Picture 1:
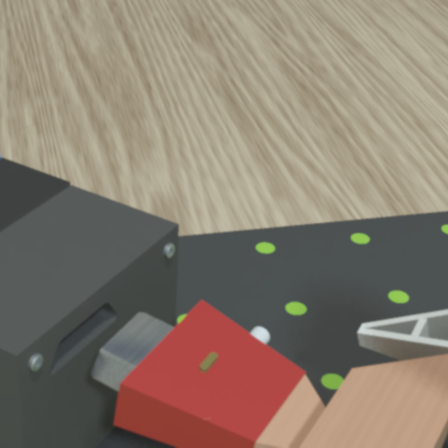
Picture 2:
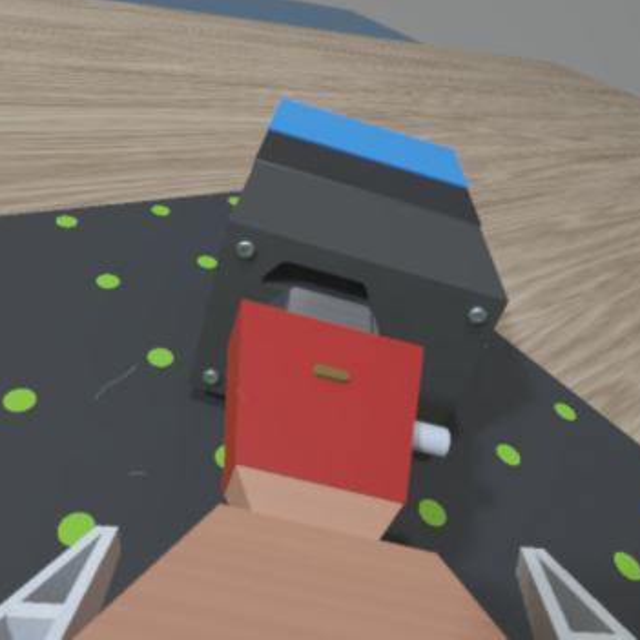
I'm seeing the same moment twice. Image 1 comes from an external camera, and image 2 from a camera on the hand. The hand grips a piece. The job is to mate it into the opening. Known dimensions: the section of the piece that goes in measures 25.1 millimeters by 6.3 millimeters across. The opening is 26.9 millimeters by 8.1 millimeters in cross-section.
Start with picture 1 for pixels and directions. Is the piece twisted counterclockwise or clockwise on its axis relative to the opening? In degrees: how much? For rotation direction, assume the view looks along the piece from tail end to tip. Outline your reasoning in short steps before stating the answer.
Across its tip, its midline runs from [92, 364] to [144, 314]
Matched to the opening, that would run from [92, 365] to [144, 313]
So it's rolled about 1° clockwise
Final answer: 1 deg clockwise

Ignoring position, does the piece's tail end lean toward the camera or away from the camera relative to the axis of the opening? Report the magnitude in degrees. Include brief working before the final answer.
Tip at [119, 338]
50 mm back along its center line: [304, 433]
If it were straight, that would be at [304, 418]
The difference has a component of 7.2 px away from the camera
At about 1.22 px/mm, that's 7.2 / 1.22 = 5.9 mm
Its tail end leans asin(5.9 / 50) = 7° that way, so its tip points toward the camera
Final answer: 7 deg away

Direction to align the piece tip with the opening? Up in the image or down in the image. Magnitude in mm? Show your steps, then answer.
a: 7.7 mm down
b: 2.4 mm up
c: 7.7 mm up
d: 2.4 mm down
Tip at [119, 338], opening at [84, 334]
Gap along the axis ≈ 9.1 mm
Pushed straight in, it lands at [89, 325]
Its miss has a component of 9.9 px up in the image
Scale that way ≈ 4.14 px/mm
Offset = 9.9 / 4.14 = 2.4 mm
Final answer: d

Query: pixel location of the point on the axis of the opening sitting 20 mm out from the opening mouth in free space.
[152, 363]

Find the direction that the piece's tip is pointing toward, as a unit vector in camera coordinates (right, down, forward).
[-0.87, -0.38, 0.32]

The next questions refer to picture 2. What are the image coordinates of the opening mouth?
[319, 285]

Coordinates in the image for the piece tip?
[327, 306]

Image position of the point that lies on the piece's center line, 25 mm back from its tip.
[320, 401]

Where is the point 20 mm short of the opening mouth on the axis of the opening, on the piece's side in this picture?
[312, 340]

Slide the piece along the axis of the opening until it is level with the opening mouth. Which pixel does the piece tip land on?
[329, 283]

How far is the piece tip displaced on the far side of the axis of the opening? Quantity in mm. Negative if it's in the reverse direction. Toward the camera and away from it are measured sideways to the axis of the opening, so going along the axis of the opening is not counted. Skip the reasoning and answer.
-0.9

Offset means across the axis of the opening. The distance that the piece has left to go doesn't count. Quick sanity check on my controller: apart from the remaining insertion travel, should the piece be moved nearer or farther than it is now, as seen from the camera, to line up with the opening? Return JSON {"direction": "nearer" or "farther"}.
{"direction": "farther"}
